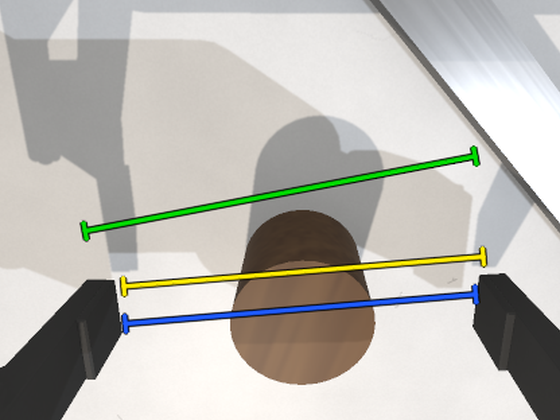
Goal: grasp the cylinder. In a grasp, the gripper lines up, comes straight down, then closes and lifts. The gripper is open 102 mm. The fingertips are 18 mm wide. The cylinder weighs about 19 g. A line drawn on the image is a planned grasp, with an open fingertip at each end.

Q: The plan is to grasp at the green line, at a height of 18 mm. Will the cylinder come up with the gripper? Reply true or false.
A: false
